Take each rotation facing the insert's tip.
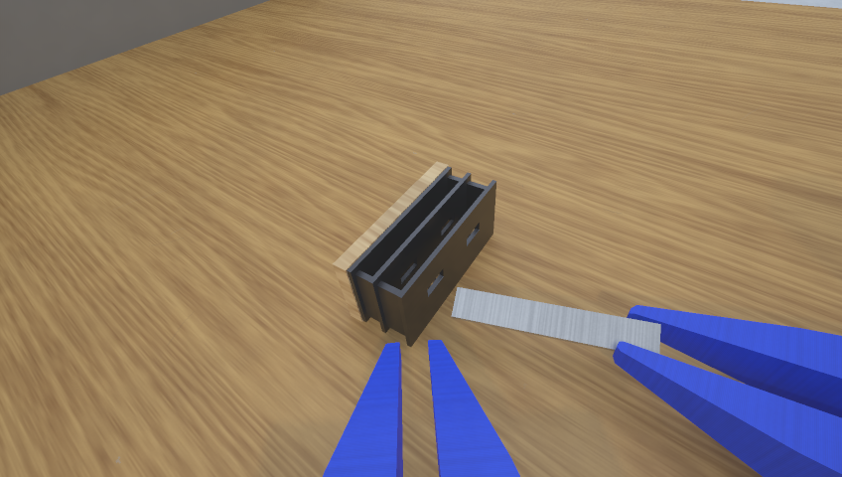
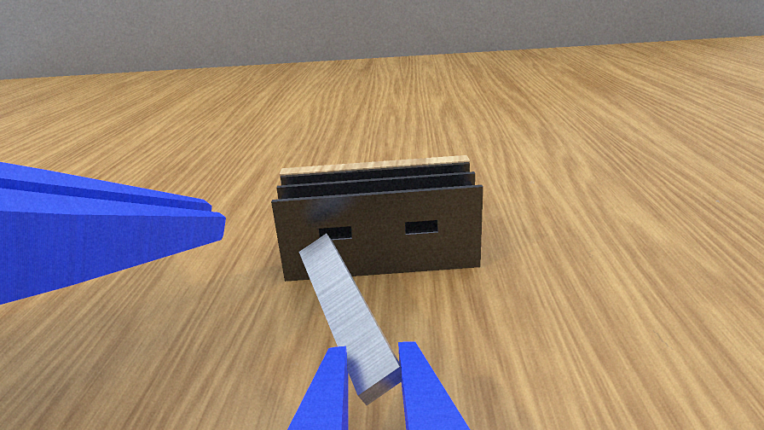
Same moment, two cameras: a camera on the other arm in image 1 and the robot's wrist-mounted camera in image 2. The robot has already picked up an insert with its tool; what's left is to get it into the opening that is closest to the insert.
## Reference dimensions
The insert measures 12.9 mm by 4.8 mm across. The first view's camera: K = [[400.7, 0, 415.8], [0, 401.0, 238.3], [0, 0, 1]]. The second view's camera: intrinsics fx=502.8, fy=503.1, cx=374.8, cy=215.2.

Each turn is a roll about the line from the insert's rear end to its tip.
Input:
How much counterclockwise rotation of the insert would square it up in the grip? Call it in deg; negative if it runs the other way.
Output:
25
